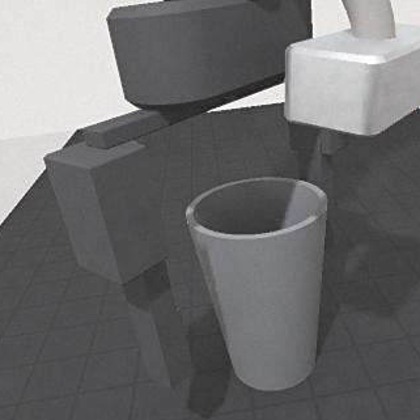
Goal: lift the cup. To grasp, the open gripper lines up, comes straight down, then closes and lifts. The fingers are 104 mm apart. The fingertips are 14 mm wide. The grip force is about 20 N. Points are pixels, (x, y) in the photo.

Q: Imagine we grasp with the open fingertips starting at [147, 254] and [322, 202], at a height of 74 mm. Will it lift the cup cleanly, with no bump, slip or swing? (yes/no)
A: no
